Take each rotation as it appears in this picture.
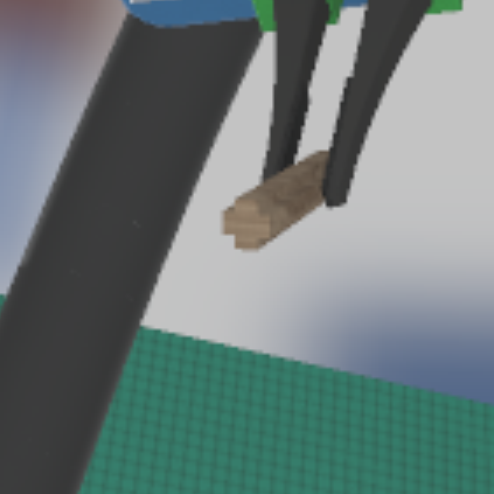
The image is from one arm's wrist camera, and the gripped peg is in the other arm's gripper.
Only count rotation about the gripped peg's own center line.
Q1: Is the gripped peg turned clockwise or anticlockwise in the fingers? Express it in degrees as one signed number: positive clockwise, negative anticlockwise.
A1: 8
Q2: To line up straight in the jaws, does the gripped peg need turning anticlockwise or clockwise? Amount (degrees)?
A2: 8 degrees anticlockwise
